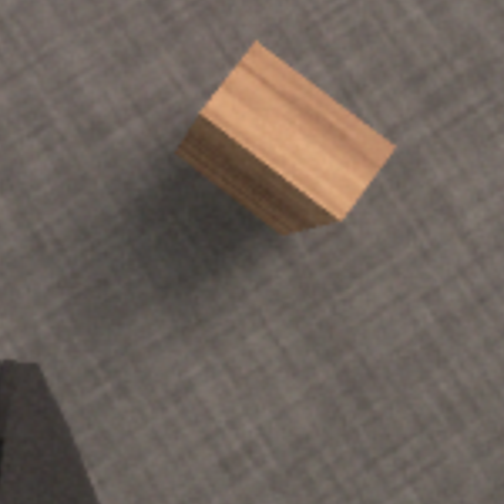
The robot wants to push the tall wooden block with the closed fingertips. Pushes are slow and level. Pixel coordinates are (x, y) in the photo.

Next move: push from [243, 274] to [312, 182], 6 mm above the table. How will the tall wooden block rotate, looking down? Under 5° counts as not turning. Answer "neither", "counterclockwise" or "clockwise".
counterclockwise
